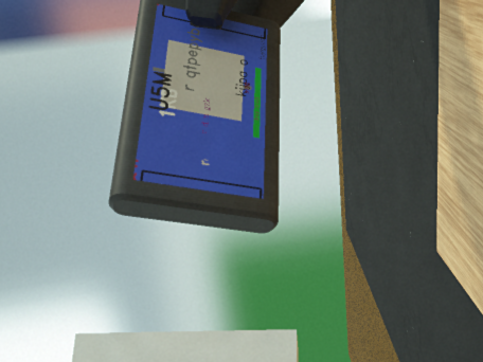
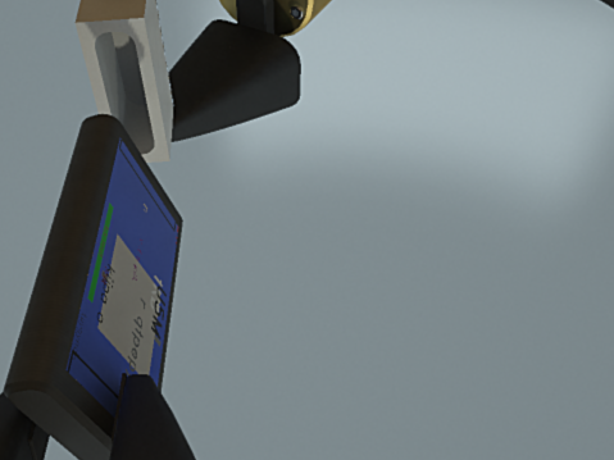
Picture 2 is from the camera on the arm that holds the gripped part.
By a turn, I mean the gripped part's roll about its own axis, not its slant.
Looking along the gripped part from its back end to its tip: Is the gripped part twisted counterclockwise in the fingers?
yes
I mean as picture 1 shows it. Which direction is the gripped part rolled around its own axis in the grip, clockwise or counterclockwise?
clockwise
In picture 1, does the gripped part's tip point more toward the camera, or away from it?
toward
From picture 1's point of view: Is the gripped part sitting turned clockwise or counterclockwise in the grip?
clockwise
